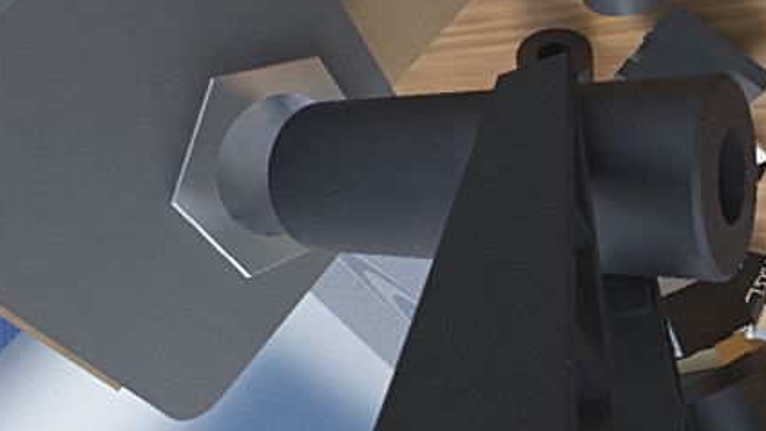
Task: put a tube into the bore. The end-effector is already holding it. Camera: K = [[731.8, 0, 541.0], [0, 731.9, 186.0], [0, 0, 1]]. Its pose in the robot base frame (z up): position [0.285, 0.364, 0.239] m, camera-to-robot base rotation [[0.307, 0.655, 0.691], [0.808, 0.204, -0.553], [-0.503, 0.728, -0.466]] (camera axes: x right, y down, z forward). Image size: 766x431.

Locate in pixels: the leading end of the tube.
(329, 176)
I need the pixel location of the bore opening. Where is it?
(284, 165)
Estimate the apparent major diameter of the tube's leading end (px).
150 px
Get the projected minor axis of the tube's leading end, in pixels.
114 px
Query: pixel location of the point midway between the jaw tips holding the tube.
(577, 155)
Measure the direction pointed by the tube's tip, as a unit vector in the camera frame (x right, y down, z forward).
[-0.86, -0.01, 0.51]
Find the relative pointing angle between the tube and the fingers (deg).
68°
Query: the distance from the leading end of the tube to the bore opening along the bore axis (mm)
28.4 mm
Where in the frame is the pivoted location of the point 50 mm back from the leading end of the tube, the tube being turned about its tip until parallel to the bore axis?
(477, 221)
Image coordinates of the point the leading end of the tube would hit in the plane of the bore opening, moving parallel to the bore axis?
(264, 156)
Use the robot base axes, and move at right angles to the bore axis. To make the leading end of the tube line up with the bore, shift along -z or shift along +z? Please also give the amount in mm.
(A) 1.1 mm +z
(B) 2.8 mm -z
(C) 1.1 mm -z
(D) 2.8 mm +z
B
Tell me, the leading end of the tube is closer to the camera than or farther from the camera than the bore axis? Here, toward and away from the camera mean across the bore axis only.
Closer
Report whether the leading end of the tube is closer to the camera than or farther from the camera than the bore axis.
Closer
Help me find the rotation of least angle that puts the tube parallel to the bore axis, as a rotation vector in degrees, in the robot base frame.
[11, 0, -5]
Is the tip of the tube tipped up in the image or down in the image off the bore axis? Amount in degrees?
Down, 12°
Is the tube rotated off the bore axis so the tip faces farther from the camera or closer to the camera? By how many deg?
Closer, 1°
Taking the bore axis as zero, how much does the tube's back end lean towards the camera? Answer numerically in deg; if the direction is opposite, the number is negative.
-1
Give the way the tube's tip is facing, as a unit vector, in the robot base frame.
[0.08, -0.98, 0.19]
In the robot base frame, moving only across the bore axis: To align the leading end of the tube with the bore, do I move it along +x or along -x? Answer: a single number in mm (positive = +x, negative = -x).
6.8
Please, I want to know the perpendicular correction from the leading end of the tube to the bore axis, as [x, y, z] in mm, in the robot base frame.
[6.8, 0.0, -2.8]
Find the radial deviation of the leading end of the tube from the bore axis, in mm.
7.4 mm
